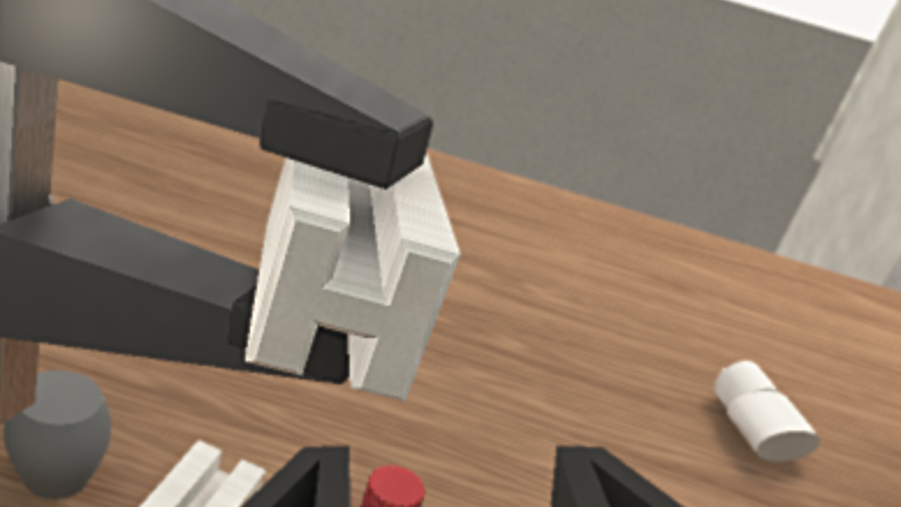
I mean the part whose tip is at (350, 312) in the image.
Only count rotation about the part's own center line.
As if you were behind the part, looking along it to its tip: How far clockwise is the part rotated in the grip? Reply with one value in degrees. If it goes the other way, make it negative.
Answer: -5

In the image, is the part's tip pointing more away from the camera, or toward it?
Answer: toward
